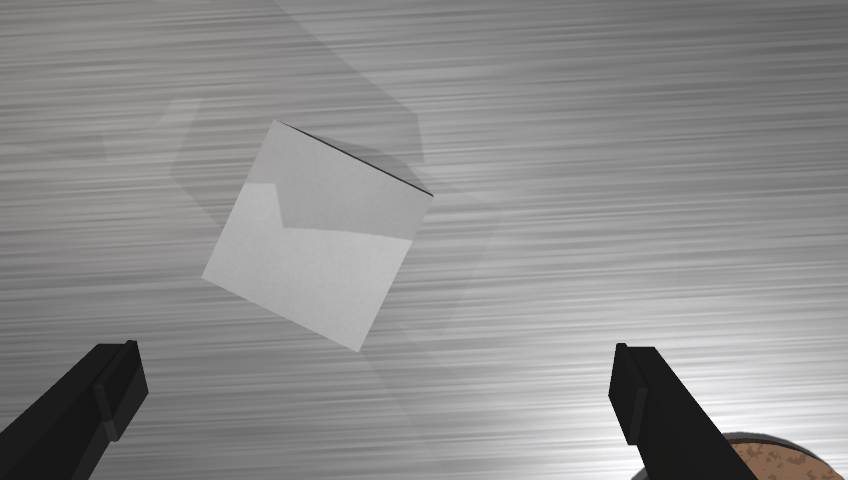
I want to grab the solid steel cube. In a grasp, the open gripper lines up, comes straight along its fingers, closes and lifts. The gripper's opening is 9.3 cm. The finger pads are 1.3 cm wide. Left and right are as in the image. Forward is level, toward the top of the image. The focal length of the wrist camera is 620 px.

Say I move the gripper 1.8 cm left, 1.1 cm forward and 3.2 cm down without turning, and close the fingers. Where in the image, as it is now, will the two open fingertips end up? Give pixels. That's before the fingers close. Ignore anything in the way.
(127, 284) and (501, 286)

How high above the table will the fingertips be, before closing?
5.1 cm

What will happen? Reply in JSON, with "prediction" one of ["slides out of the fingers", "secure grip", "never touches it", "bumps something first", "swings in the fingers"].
{"prediction": "never touches it"}

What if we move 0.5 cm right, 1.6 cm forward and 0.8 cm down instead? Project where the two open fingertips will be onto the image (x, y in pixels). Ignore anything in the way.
(183, 278) and (626, 280)

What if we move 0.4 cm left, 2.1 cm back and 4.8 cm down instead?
(212, 388) and (544, 391)

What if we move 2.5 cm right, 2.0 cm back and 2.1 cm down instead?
(295, 422) and (691, 425)

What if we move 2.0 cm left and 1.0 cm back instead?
(46, 416) and (509, 419)

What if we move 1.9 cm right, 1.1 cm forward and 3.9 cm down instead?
(281, 281) and (640, 282)

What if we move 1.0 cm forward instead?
(141, 314) and (612, 317)

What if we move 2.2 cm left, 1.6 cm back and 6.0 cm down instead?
(164, 360) and (476, 362)
